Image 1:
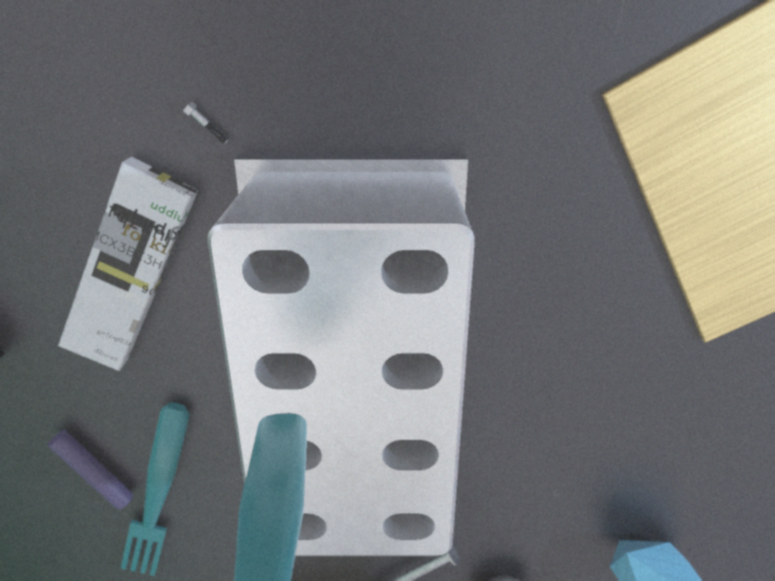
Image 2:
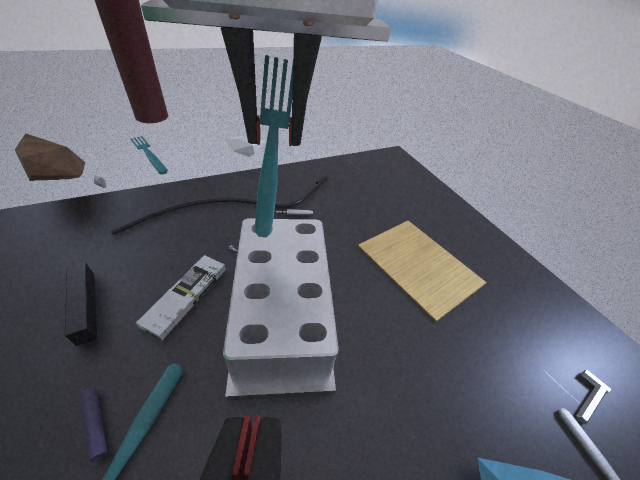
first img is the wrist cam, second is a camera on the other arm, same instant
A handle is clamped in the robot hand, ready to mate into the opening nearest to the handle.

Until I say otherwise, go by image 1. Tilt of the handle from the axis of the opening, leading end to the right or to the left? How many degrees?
Left, 3°
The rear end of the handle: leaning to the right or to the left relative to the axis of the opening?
Right
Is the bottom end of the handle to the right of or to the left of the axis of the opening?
Right
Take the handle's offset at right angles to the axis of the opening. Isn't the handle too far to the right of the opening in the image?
Yes
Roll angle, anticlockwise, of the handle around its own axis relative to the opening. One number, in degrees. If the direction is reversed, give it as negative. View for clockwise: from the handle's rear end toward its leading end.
0
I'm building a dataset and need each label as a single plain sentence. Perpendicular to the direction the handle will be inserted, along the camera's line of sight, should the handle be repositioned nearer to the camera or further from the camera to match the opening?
It should be repositioned further from the camera.
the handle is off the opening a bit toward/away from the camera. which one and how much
toward, 1.4 mm
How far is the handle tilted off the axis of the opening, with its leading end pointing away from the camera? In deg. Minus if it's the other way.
+15
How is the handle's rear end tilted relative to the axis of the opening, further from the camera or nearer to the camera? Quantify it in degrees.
Nearer, 15°
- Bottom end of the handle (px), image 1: [283, 420]
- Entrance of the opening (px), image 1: [285, 371]
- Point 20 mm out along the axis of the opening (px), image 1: [274, 411]
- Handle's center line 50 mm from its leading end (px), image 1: [268, 535]
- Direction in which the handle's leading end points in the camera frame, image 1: [-0.12, -0.23, 0.97]
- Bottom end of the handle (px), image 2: [262, 235]
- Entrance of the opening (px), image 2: [259, 256]
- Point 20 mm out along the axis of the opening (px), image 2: [258, 240]
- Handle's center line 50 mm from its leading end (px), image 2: [268, 175]
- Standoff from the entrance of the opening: 24.7 mm
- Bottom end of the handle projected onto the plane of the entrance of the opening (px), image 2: [263, 256]
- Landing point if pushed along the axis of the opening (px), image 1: [296, 370]
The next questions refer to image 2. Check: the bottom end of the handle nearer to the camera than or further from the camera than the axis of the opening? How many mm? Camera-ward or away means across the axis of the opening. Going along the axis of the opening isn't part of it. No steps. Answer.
Further, 0.1 mm
